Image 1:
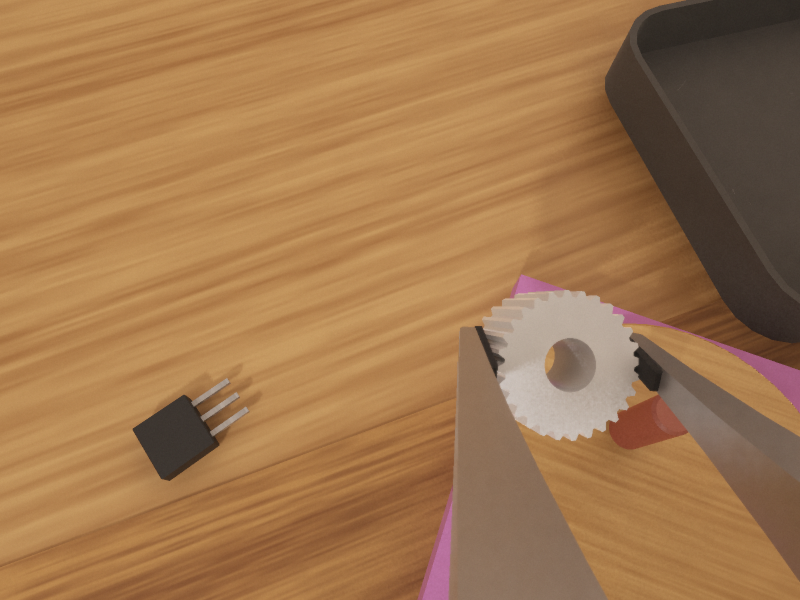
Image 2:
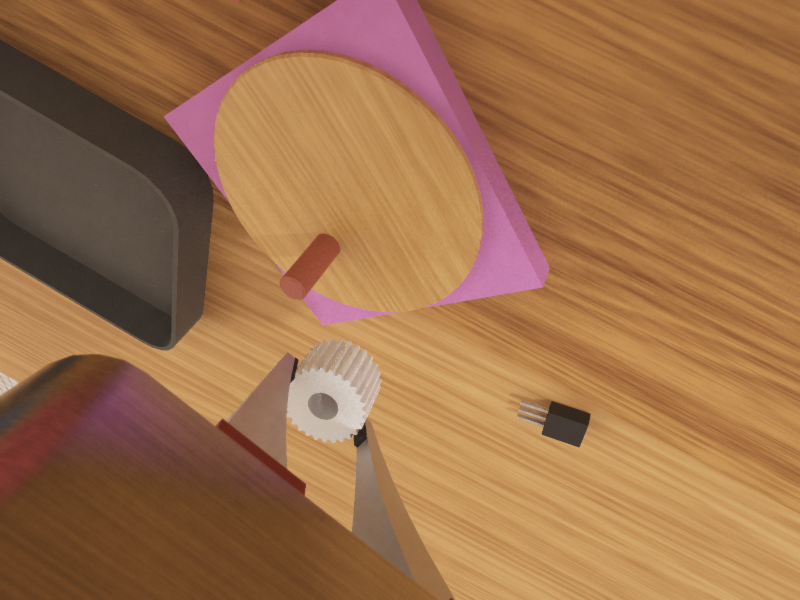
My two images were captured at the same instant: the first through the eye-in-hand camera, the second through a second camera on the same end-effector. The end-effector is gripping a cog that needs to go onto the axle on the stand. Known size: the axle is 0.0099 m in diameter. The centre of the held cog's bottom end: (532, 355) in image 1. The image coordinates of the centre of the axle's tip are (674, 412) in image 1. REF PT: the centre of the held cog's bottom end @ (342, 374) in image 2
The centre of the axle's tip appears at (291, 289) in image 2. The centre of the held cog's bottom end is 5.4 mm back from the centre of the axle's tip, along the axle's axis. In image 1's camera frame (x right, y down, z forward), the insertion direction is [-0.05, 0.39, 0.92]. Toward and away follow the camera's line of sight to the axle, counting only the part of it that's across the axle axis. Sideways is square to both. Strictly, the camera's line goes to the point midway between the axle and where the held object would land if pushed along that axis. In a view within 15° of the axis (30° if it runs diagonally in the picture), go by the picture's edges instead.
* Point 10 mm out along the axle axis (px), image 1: (699, 403)
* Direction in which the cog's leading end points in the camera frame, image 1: [-0.13, 0.03, 0.99]
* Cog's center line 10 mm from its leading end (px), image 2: (332, 390)
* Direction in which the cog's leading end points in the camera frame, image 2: [0.23, -0.38, 0.90]
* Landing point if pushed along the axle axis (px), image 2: (349, 363)
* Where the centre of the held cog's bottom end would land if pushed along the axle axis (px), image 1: (526, 362)
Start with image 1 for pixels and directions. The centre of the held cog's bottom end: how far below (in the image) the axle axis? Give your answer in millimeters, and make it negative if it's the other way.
-25.7
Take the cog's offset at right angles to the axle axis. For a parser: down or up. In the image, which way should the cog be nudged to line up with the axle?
down
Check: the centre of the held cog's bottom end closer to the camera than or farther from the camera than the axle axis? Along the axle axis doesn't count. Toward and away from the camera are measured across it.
Closer
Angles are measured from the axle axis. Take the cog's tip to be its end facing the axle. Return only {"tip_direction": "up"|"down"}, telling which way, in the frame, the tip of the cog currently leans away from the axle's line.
{"tip_direction": "up"}
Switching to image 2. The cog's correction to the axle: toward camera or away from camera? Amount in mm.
Toward camera, 16.5 mm.
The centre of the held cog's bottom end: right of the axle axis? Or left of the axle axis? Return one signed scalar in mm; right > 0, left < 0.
30.2
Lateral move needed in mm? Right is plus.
-30.2 mm
